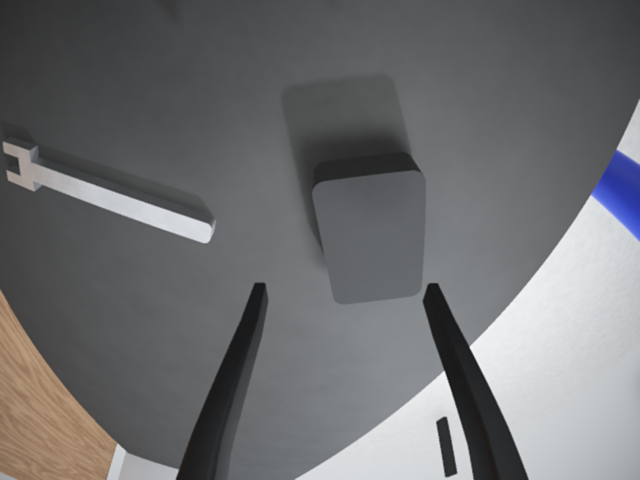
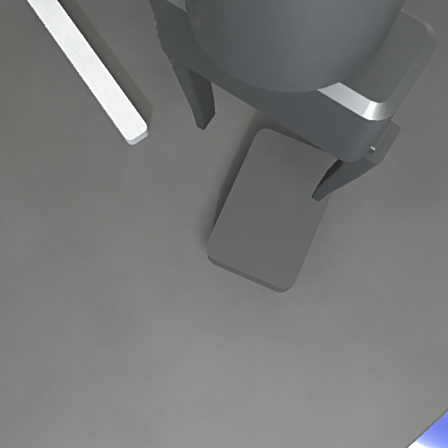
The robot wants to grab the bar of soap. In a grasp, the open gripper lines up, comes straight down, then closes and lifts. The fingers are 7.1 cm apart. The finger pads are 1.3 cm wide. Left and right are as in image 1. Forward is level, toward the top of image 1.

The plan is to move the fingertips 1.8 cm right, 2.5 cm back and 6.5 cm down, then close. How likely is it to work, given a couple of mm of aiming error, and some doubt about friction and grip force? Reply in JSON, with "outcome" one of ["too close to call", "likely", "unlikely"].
{"outcome": "too close to call"}

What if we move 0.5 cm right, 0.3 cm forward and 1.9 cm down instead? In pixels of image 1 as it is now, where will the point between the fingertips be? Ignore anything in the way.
[357, 261]

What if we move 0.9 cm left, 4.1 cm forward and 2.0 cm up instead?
[329, 247]
